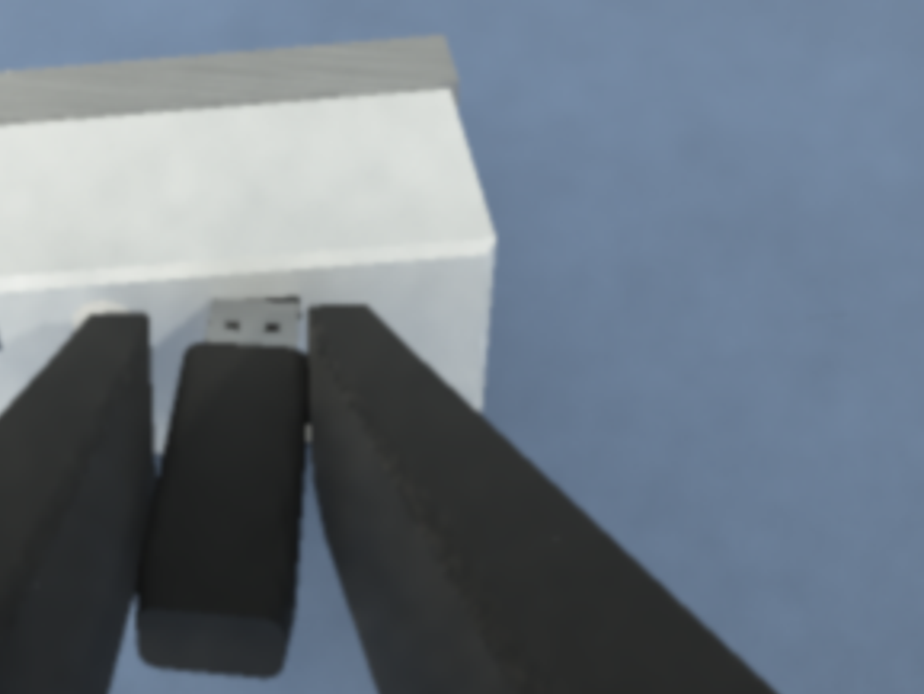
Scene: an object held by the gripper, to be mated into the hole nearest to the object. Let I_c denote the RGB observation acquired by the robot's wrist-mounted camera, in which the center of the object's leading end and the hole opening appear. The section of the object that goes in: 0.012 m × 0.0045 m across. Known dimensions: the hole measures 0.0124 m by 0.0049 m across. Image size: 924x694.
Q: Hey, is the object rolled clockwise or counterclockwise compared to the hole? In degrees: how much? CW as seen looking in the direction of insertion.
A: Clockwise, 3 degrees
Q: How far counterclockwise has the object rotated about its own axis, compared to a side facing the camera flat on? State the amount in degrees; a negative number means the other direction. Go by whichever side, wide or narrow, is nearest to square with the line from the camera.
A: +7
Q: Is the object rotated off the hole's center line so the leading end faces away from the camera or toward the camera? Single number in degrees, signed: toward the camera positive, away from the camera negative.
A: -8
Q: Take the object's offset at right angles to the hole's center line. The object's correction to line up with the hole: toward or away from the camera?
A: Away
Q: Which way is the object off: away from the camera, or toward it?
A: toward
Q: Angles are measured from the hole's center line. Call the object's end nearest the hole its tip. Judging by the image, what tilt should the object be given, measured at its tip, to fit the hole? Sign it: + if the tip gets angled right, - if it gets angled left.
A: -8°
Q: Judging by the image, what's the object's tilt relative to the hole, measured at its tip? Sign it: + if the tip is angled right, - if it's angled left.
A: 8°
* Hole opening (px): (256, 311)
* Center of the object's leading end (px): (256, 312)
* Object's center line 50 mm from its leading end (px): (210, 636)
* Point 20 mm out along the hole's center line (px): (264, 430)
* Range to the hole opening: 16.2 cm
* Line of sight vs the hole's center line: 47 degrees
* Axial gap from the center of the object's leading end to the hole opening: 1 mm
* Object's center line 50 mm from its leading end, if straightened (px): (279, 675)
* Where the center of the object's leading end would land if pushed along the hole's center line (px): (255, 305)
